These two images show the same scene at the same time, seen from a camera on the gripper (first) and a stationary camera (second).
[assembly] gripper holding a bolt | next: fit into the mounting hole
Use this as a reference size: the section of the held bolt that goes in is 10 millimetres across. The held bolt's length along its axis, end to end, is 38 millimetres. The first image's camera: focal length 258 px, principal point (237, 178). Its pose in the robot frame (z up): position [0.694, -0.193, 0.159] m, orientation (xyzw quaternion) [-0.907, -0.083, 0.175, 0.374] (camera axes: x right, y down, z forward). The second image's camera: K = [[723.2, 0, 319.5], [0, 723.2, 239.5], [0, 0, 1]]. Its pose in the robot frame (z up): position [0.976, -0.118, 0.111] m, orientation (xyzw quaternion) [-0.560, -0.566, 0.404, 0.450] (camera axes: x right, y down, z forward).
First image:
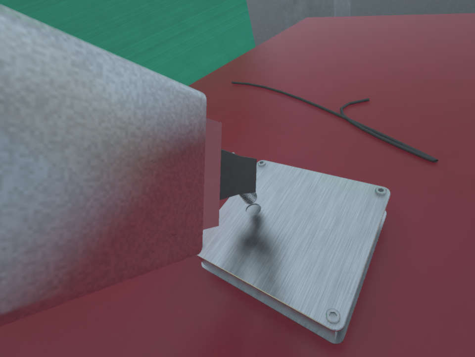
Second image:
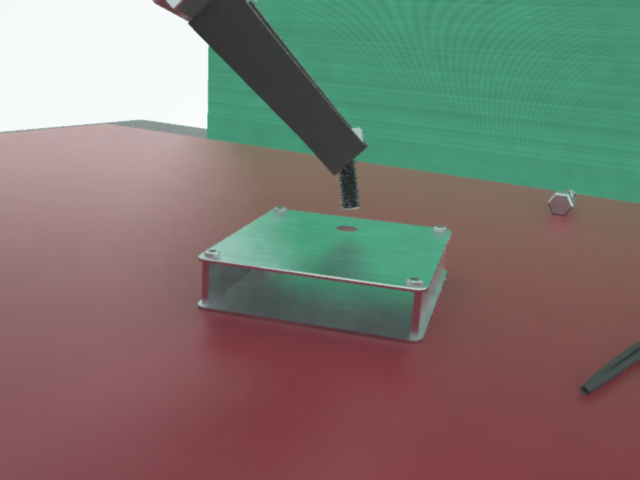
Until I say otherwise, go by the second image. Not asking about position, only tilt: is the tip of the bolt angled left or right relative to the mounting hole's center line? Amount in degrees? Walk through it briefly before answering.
Tip at (350, 208)
20 mm back along its center line: (346, 167)
If it were straight, that would be at (353, 167)
The difference has a component of 7.0 px left
At about 2.1 px/mm, that's 7.0 / 2.1 = 3.3 mm
Its rear end leans asin(3.3 / 20) = 9° that way, so its tip points right
Answer: right, 9°
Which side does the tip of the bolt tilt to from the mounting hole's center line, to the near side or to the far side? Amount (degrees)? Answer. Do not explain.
near side, 7°
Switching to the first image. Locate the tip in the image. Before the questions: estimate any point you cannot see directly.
(250, 198)
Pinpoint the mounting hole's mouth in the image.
(253, 209)
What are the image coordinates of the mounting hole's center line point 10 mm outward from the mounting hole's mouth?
(250, 200)
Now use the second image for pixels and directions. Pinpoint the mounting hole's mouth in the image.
(346, 228)
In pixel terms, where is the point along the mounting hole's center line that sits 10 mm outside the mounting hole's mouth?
(348, 208)
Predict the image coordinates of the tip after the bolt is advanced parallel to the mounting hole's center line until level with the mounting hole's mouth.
(349, 228)
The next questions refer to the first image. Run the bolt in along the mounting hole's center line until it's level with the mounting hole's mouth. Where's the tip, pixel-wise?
(254, 208)
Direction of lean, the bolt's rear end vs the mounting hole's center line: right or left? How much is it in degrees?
left, 11°
